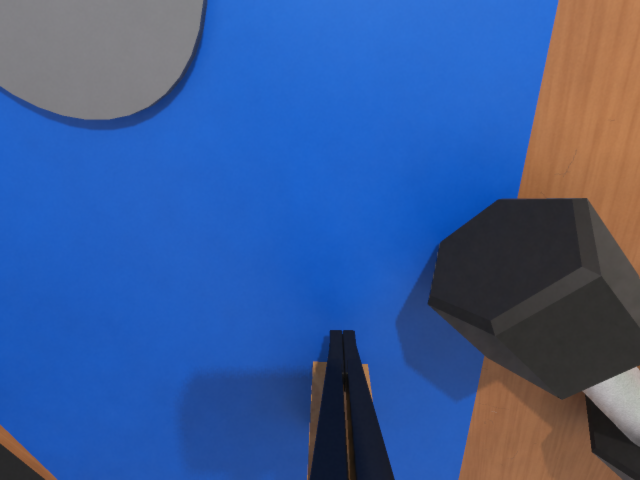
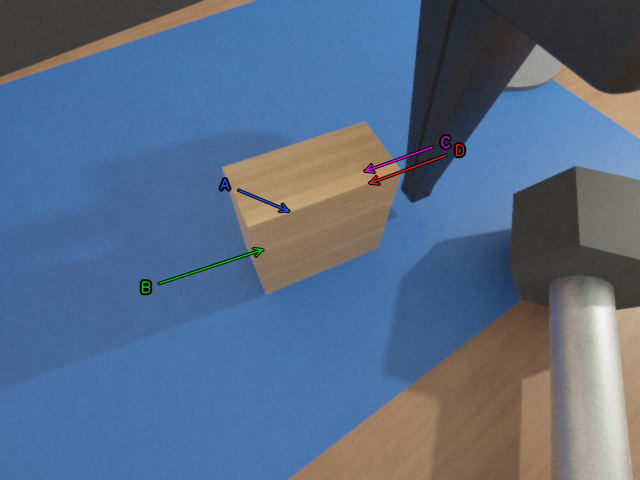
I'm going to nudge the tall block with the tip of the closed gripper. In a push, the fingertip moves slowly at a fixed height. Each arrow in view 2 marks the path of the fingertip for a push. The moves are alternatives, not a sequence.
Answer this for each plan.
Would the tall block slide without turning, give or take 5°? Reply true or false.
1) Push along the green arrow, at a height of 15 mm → true
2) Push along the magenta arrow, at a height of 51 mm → true
